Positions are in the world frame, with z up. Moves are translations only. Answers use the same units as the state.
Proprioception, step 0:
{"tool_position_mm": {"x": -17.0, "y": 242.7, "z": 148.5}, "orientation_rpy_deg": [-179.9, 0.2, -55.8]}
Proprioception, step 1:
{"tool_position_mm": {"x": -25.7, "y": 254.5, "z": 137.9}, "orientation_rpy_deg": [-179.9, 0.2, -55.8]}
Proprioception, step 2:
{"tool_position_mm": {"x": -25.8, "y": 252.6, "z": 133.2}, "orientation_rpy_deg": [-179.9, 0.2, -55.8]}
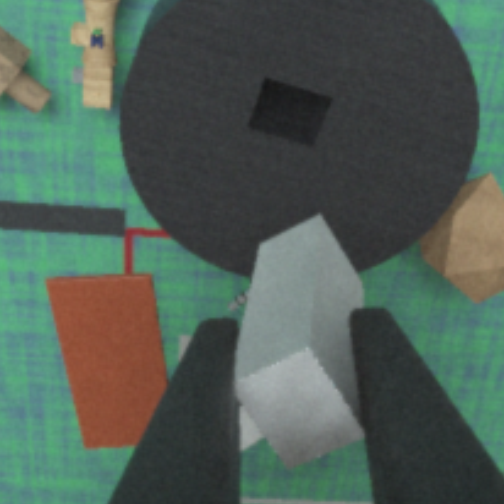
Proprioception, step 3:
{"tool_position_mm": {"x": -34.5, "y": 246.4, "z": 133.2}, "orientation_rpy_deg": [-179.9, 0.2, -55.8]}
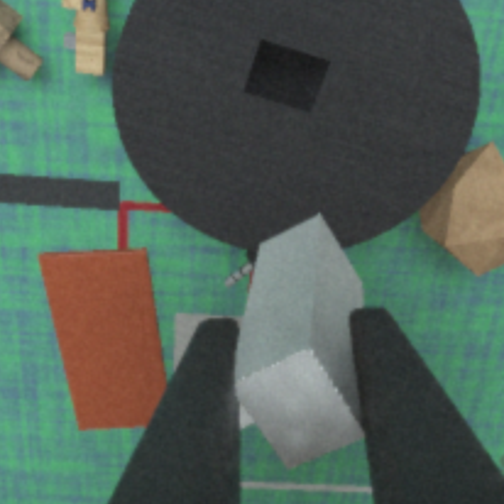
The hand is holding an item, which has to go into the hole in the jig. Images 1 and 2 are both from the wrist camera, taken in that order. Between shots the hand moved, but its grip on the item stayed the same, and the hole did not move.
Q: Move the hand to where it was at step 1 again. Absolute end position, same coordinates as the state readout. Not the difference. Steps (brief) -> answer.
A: Now at {"x": -34.5, "y": 246.4, "z": 133.2}
Move by {"x": 8.8, "y": 8.1, "z": 4.7}
x: -34.5 + 8.8 = -25.7
y: 246.4 + 8.1 = 254.5
z: 133.2 + 4.7 = 137.9
Answer: {"x": -25.7, "y": 254.5, "z": 137.9}
